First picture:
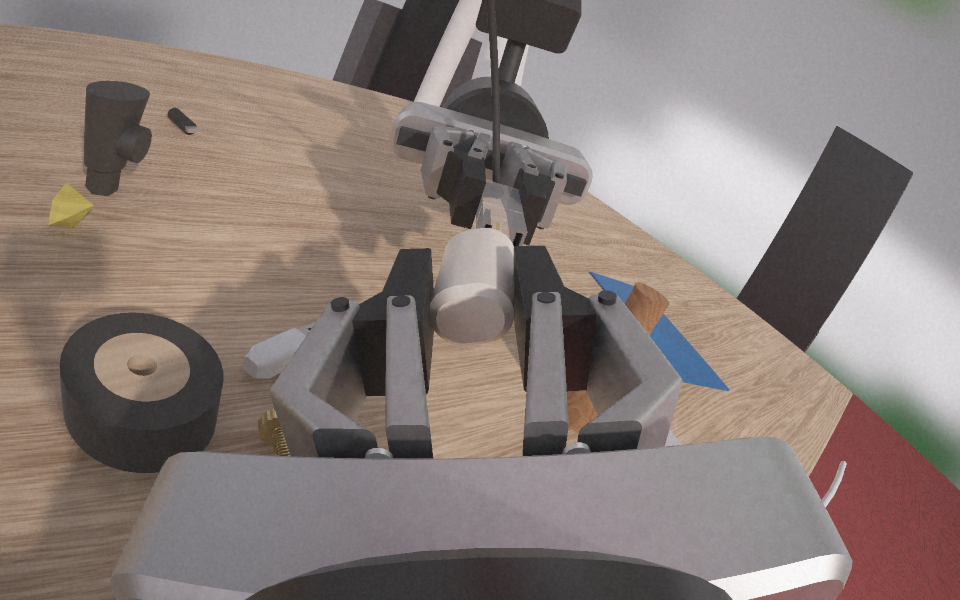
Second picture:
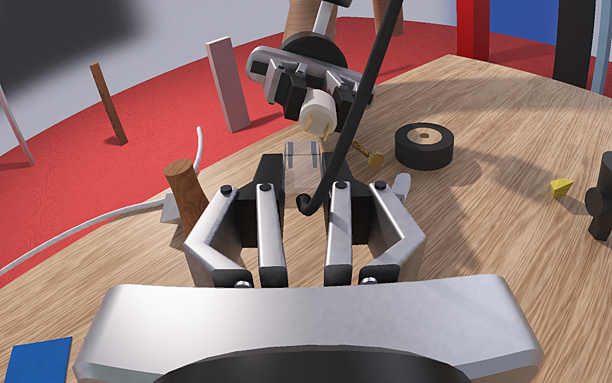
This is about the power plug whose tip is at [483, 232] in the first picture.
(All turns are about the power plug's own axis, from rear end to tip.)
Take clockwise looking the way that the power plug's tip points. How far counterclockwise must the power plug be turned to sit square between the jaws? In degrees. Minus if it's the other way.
-11.4
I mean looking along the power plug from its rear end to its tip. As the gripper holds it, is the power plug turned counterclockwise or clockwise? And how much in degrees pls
counterclockwise, 11.4 degrees
